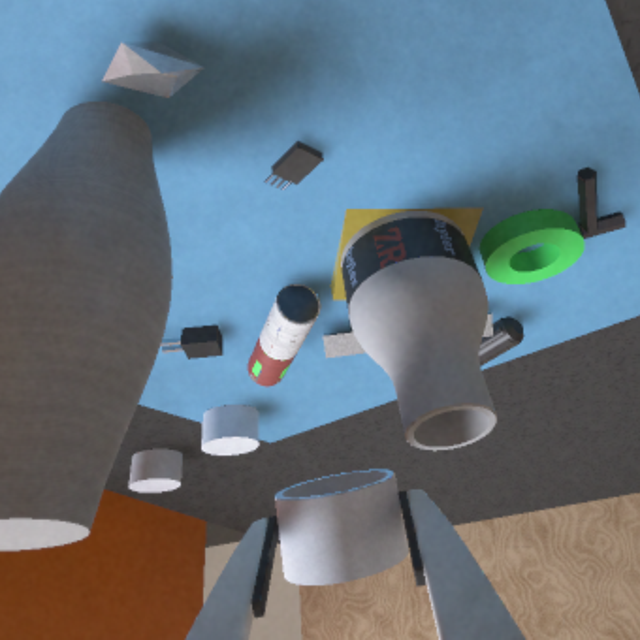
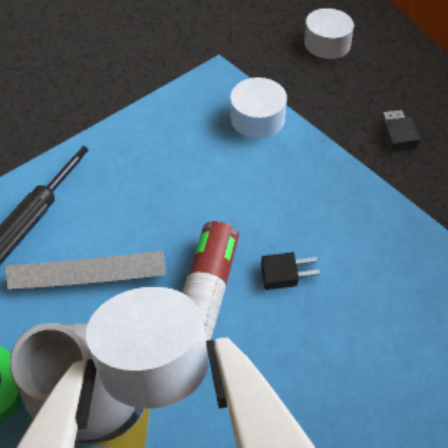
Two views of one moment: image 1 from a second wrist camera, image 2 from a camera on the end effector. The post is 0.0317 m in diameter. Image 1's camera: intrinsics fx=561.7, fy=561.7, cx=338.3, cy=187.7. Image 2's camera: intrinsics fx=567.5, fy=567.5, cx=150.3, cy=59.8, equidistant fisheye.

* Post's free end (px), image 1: (451, 429)
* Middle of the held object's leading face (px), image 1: (335, 483)
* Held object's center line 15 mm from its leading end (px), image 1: (343, 538)
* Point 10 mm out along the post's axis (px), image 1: (460, 459)
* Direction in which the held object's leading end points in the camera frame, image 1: [-0.17, -0.93, 0.33]
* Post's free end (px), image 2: (48, 361)
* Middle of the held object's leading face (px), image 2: (154, 365)
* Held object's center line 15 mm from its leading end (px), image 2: (146, 337)
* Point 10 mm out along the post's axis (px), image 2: (41, 356)
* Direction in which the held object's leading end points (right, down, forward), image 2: [0.17, 0.93, 0.33]
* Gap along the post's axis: 14 mm
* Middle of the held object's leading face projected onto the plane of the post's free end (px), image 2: (158, 372)
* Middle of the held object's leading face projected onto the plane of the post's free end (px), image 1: (330, 438)
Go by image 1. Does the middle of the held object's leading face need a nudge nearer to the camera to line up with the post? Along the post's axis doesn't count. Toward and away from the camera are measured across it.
No
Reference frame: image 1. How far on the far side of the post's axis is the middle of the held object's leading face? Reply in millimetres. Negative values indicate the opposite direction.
-10
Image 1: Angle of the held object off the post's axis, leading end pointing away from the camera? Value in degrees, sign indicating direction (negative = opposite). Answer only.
-29
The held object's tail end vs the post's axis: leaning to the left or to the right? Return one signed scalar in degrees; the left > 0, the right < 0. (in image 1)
1
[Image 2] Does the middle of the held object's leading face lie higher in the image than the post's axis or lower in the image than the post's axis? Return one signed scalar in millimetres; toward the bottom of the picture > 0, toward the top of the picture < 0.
4
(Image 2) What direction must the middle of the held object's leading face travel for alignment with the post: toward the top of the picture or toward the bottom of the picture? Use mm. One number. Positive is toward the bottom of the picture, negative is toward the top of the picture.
-4
